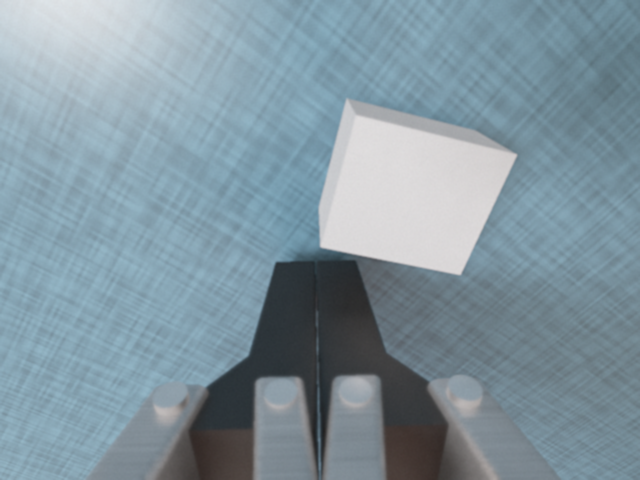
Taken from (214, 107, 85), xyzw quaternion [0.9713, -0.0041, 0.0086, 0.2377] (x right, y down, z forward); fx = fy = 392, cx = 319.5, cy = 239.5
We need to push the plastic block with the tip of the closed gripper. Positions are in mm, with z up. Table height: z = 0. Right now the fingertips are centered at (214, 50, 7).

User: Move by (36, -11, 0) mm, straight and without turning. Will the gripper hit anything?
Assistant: No.
